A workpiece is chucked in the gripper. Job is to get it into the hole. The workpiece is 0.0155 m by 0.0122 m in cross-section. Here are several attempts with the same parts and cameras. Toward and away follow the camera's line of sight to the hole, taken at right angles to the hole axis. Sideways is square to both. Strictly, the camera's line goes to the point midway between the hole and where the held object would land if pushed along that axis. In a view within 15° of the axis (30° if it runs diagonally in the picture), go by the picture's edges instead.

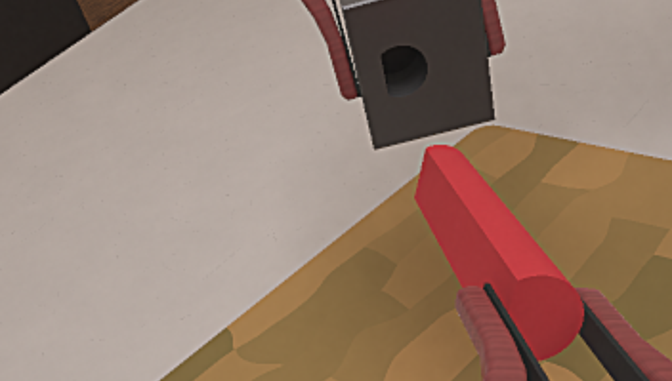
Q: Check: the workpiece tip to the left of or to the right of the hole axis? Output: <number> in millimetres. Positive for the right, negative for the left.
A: 0.5
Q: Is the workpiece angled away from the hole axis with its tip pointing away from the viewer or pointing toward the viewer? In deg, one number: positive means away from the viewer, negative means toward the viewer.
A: 13
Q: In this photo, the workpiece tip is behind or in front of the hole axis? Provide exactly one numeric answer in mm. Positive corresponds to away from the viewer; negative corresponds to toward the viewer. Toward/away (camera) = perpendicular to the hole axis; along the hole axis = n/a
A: 5.2

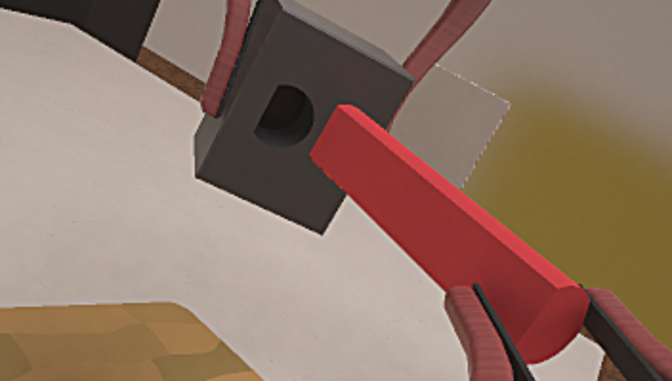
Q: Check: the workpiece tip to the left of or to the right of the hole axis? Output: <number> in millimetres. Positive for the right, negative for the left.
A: 9.6
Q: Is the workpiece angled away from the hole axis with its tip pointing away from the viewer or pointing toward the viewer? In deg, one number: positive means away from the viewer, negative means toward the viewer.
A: -16
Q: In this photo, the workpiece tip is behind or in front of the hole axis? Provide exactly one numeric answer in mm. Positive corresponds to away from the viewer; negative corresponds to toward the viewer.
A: 5.7

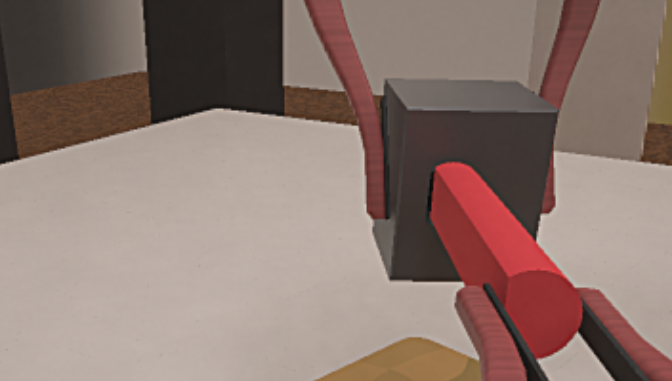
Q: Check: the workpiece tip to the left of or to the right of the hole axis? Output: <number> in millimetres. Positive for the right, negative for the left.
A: 0.1
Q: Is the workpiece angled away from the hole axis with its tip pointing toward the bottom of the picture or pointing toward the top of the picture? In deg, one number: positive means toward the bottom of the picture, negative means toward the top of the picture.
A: 4
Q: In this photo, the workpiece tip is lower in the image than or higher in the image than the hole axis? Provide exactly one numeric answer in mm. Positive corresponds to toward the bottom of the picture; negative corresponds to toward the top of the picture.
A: -2.6

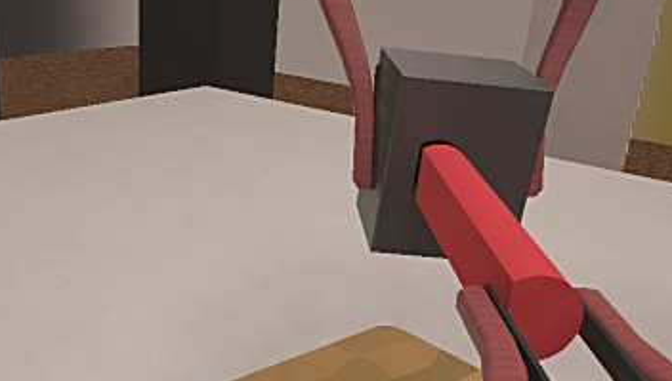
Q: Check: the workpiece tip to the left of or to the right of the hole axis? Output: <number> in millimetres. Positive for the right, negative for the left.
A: 0.0
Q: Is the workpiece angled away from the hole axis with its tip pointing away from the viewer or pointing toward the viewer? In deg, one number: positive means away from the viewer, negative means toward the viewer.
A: 1
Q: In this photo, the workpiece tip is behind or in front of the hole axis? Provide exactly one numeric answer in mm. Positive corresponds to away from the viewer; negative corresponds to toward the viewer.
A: 0.0
